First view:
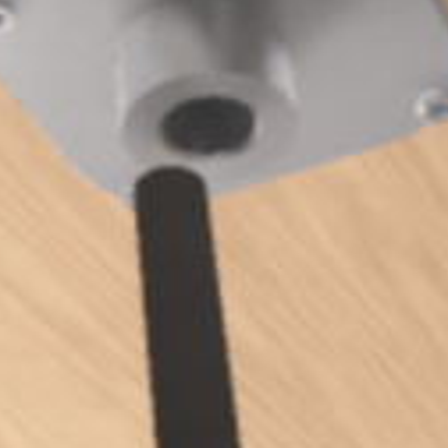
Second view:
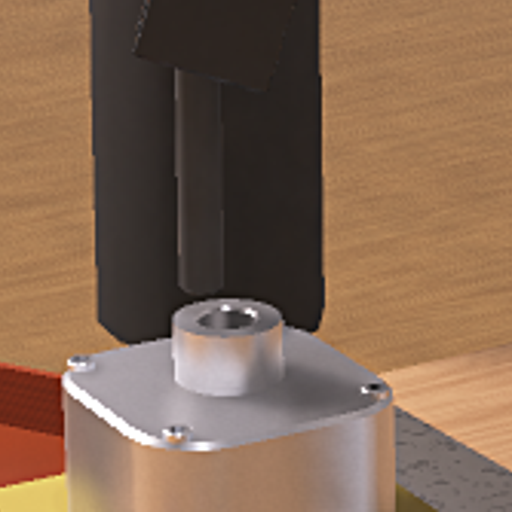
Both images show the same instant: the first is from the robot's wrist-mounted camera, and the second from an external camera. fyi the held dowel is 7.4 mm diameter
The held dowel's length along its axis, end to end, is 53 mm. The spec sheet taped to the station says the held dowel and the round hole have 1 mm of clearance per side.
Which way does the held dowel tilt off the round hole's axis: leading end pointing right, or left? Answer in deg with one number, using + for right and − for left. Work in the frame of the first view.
0
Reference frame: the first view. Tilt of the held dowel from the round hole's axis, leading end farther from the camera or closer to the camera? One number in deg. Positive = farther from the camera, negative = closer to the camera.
+1
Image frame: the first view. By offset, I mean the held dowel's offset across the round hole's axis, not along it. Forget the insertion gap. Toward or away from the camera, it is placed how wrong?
Too far away from the camera
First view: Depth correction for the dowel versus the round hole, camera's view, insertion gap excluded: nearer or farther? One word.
nearer
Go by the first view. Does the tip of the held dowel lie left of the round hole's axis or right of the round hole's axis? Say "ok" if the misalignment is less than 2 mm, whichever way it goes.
Left
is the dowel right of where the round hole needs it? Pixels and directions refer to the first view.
no
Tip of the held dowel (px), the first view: (169, 184)
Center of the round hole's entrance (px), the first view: (209, 129)
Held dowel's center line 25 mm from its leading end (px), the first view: (194, 417)
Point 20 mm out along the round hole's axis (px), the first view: (233, 306)
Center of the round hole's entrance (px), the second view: (227, 318)
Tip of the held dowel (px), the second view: (201, 288)
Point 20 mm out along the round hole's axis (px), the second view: (223, 200)
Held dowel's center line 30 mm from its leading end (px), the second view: (198, 112)
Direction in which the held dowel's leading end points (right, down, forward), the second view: [0.03, 0.99, 0.17]
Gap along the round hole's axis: 3.6 mm
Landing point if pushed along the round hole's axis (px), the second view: (202, 309)
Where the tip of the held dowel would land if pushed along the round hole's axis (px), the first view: (166, 154)
